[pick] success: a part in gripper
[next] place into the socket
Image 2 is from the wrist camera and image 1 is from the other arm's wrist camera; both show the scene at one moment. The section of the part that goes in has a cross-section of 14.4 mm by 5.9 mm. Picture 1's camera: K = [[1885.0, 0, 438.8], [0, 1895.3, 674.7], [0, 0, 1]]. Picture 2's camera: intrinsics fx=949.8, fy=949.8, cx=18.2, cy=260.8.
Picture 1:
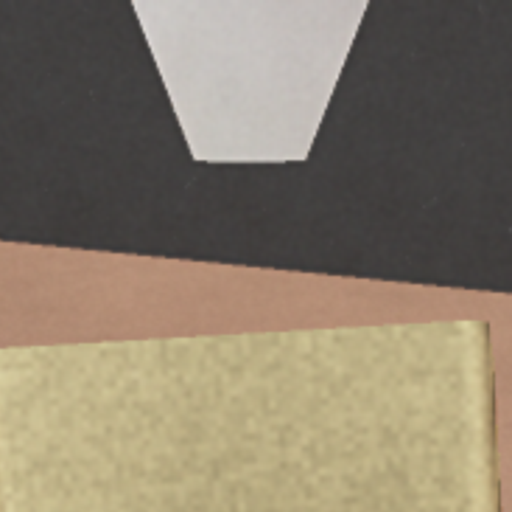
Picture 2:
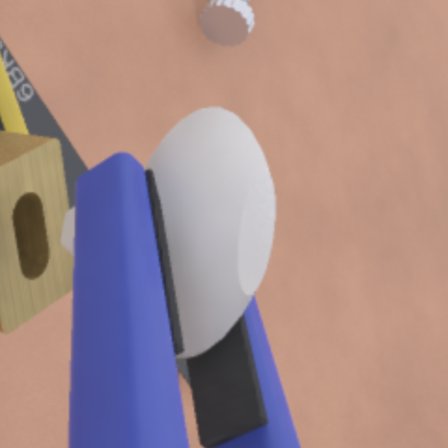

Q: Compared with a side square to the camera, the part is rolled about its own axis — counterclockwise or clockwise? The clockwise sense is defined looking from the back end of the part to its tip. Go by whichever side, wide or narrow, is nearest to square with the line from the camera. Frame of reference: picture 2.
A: clockwise
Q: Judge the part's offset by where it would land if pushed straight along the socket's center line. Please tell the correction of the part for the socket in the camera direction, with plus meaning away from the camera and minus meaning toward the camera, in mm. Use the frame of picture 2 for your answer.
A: +1.6 mm
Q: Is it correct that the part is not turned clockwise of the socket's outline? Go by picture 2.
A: No
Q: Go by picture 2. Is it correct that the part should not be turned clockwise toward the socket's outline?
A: Yes
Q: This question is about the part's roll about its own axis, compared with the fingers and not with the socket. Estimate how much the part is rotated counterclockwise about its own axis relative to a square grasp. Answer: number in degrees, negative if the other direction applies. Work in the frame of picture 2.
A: 22
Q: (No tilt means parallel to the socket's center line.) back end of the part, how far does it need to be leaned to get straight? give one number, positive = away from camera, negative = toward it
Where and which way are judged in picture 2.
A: +12°
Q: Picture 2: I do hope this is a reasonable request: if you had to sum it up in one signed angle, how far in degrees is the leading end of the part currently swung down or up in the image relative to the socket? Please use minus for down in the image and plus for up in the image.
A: -7°
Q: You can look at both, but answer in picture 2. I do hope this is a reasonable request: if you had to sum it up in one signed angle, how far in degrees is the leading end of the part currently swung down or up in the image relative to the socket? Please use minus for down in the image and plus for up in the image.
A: -7°
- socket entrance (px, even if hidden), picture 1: [272, 361]
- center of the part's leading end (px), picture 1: [250, 159]
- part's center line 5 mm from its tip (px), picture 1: [251, 43]
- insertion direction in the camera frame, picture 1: [0.06, 0.99, 0.09]
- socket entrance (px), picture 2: [31, 236]
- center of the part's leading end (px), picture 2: [68, 229]
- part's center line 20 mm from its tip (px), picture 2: [156, 231]
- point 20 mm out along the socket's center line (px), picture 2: [124, 259]
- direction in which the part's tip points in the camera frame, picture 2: [-0.61, -0.04, 0.79]
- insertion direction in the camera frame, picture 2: [-0.73, -0.20, 0.65]
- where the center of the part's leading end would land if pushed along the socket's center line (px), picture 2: [29, 220]
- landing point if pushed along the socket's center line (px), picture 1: [263, 357]
